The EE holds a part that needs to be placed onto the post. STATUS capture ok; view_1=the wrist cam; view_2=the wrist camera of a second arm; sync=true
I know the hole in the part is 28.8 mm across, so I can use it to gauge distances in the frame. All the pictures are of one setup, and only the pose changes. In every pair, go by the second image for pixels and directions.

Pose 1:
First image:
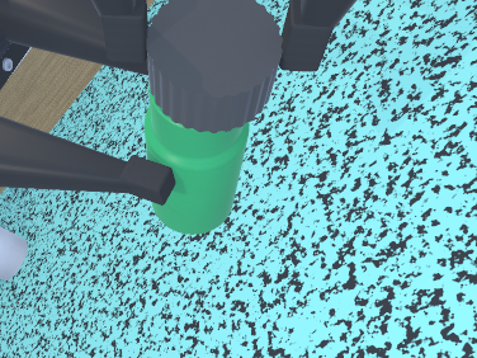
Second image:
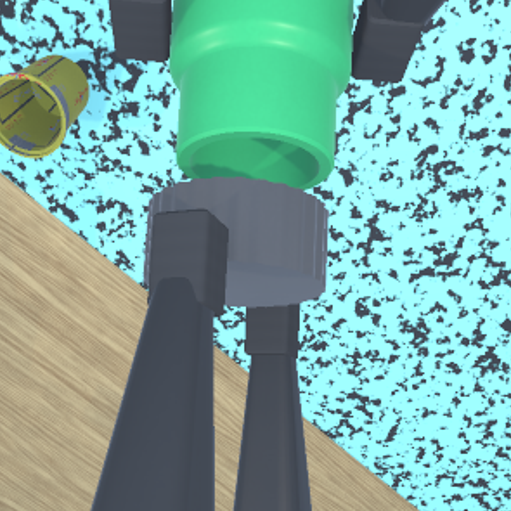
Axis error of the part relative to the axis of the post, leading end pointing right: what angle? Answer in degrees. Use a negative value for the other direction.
0
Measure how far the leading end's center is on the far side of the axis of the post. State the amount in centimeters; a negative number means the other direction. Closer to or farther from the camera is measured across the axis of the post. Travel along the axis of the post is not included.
0.4
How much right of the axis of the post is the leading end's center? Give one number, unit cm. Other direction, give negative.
-0.2
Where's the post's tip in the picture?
(254, 167)
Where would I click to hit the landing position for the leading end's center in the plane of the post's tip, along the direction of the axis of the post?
(240, 175)
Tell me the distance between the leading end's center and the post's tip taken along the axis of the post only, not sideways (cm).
0.7 cm

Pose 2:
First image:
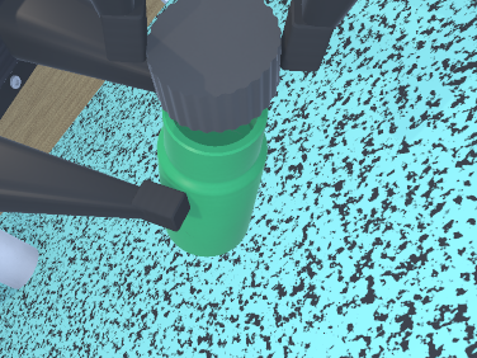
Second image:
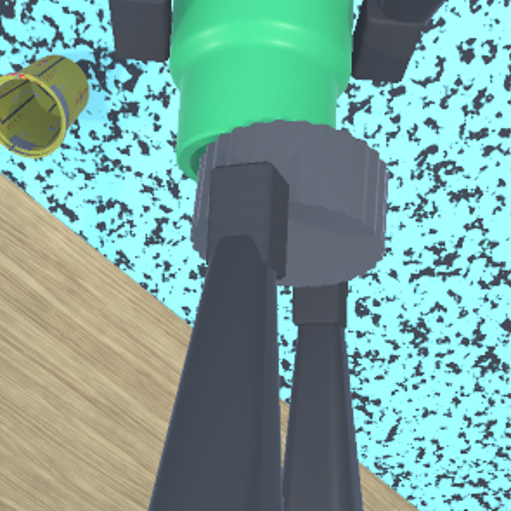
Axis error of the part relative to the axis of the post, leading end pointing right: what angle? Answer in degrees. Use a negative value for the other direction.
2
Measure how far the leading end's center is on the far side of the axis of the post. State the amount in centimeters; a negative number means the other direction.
-0.2
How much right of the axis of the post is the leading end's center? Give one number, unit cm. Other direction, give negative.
0.7
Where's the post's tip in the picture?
(254, 167)
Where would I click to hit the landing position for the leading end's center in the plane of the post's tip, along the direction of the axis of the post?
(293, 163)
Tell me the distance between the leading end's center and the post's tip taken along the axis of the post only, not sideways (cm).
0.2 cm

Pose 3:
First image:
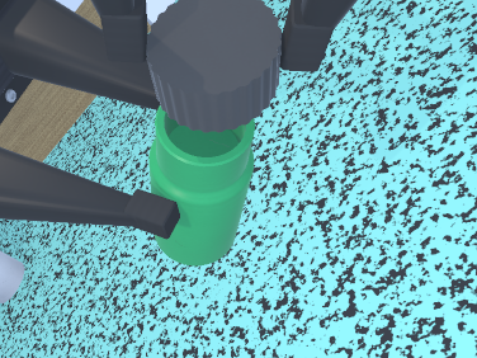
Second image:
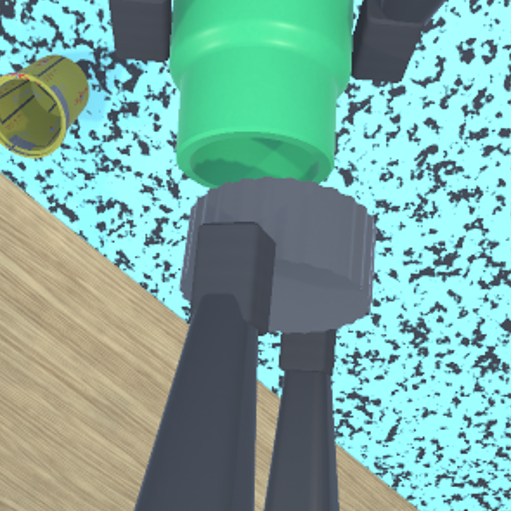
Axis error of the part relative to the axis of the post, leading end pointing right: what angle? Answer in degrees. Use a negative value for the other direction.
3
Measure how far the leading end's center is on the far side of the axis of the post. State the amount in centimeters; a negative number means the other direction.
0.0
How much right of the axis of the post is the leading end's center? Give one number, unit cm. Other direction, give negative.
0.5
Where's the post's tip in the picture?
(254, 167)
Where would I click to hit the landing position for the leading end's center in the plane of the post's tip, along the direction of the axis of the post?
(284, 169)
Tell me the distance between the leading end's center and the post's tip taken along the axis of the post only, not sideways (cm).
1.1 cm

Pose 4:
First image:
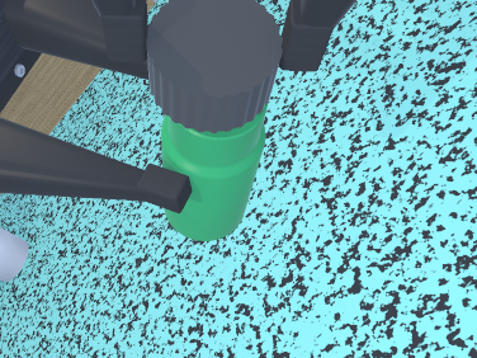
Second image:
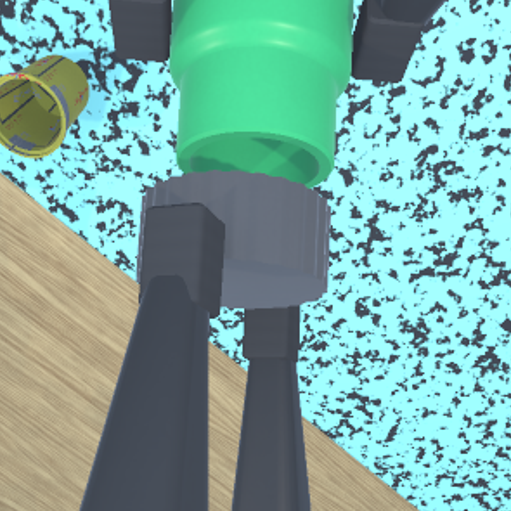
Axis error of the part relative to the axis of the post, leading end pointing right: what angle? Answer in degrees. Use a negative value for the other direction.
0
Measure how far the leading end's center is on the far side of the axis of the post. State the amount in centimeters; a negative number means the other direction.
-0.2
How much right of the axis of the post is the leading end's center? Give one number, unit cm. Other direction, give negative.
-0.3
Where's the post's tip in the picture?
(254, 167)
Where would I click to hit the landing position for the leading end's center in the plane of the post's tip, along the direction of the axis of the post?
(239, 162)
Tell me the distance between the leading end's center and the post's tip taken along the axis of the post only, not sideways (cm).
0.9 cm

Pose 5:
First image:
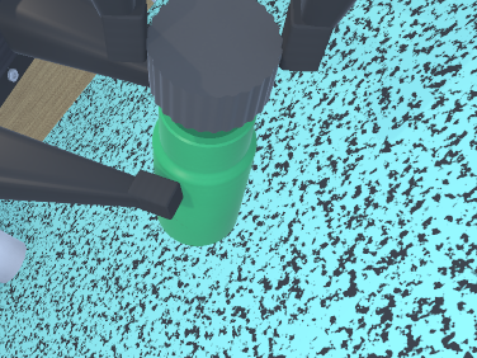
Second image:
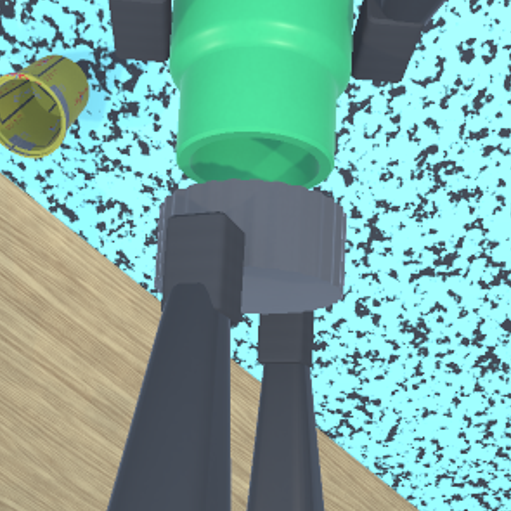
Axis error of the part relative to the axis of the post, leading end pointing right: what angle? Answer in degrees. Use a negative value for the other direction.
0
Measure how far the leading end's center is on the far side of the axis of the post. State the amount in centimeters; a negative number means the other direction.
0.0
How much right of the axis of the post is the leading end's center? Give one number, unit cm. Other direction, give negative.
0.0
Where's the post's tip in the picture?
(254, 167)
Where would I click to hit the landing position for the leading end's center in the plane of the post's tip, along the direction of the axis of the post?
(255, 167)
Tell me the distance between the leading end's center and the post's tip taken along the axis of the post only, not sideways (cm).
0.9 cm
